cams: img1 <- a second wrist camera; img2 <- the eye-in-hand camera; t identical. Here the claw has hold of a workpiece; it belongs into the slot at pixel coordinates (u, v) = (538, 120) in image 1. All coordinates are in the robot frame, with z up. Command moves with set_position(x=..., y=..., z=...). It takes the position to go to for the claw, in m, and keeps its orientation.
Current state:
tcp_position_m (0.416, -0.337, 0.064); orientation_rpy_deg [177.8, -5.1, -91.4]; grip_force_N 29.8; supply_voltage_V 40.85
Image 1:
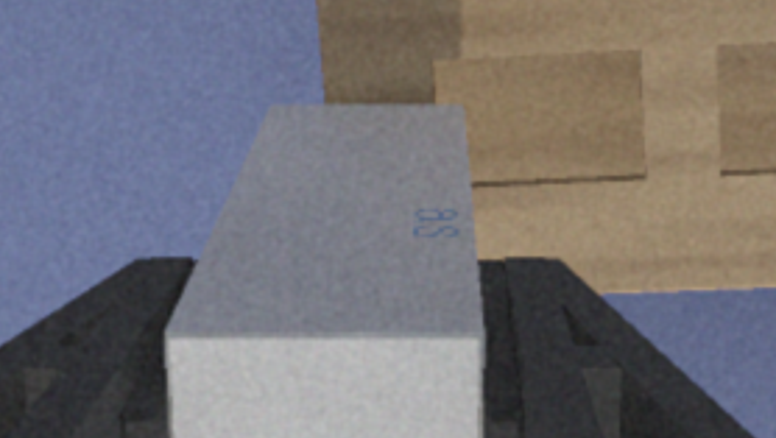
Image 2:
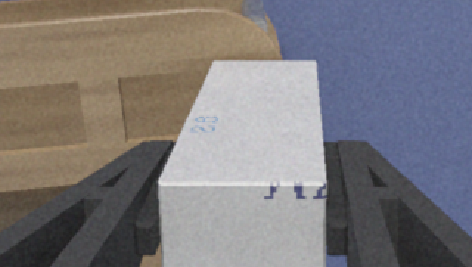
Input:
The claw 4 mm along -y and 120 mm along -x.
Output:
set_position(x=0.296, y=-0.341, z=0.064)

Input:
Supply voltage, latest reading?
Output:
40.85 V
